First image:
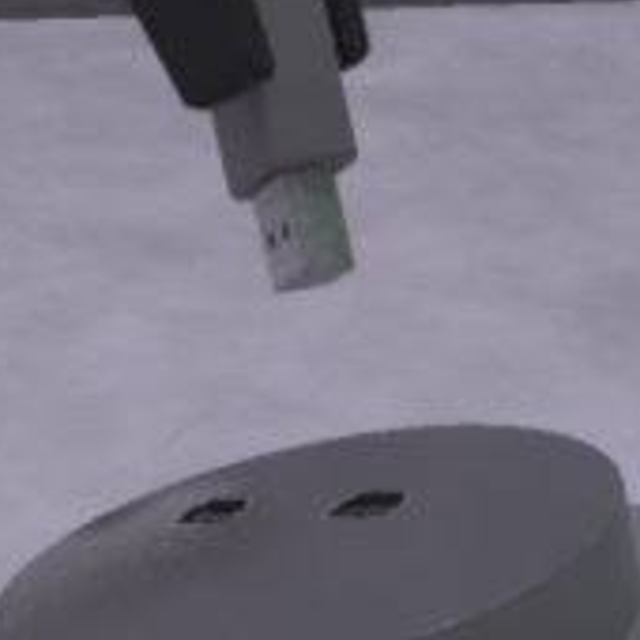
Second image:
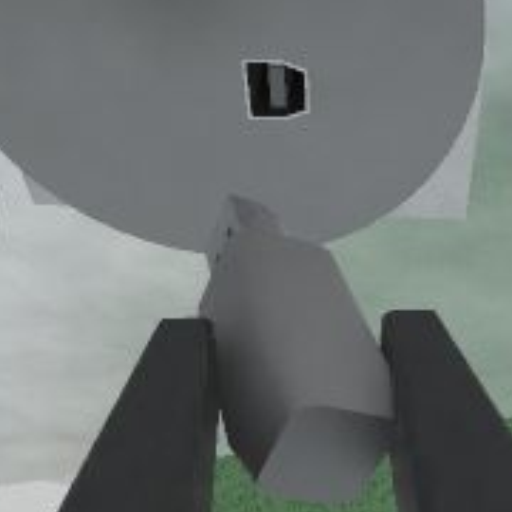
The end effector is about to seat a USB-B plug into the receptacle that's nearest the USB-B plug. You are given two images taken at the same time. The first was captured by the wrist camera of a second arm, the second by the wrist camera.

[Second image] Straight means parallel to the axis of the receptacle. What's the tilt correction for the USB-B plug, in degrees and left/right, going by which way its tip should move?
16° right

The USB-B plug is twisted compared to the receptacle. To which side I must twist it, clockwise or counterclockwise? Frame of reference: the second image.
Counterclockwise

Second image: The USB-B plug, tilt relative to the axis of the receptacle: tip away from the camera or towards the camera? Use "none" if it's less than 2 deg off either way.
Away

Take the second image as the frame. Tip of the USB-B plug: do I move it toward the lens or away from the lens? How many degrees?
Toward the lens, 17°

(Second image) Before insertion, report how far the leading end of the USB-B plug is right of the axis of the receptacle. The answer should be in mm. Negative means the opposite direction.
0
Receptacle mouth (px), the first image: [369, 504]
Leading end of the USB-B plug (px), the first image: [317, 280]
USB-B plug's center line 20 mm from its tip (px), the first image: [279, 113]
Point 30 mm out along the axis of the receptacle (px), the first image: [314, 264]
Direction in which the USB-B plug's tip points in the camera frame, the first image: [0.21, 0.98, -0.05]
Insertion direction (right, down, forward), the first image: [0.28, 0.90, 0.35]
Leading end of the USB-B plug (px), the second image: [244, 230]
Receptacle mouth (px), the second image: [276, 90]
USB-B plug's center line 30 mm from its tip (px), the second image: [303, 392]
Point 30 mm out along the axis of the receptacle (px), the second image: [243, 241]
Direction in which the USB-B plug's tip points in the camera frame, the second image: [-0.21, -0.59, 0.78]
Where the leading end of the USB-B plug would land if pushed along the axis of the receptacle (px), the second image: [275, 90]
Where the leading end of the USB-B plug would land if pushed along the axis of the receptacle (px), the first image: [369, 505]
